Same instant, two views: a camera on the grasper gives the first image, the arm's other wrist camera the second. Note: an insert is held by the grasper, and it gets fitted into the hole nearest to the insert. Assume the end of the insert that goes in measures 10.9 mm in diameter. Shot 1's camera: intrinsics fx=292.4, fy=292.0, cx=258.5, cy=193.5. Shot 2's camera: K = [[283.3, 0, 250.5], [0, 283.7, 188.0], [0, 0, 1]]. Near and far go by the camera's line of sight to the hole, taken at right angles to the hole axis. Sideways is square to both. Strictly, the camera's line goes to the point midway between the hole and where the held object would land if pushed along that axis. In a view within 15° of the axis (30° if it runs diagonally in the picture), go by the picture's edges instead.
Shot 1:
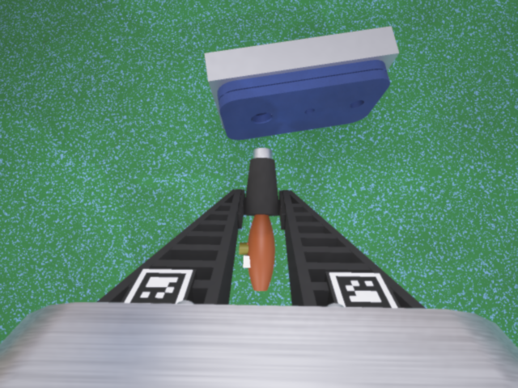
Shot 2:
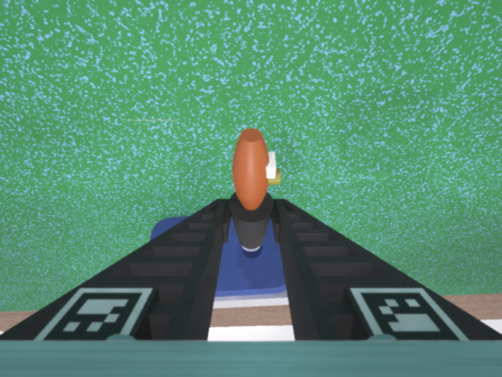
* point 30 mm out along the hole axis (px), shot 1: (270, 165)
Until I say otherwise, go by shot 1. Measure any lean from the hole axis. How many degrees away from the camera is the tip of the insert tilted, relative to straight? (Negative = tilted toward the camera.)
-3°
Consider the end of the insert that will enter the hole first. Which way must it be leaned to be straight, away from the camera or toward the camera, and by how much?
Away from the camera, 3°
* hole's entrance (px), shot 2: (252, 248)
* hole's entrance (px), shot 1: (262, 118)
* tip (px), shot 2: (251, 242)
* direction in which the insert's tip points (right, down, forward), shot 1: [0.02, -0.99, 0.14]
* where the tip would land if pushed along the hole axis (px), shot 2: (257, 258)
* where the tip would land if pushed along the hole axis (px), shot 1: (256, 113)
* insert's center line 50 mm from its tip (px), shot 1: (261, 240)
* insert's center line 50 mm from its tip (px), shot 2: (251, 183)
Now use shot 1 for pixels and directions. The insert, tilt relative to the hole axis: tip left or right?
right
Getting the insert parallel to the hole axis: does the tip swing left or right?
left
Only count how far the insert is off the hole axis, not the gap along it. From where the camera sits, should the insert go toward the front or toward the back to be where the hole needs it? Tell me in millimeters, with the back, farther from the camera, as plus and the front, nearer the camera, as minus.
+7 mm
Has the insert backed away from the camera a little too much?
No
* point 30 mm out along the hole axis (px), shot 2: (242, 225)
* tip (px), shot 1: (262, 150)
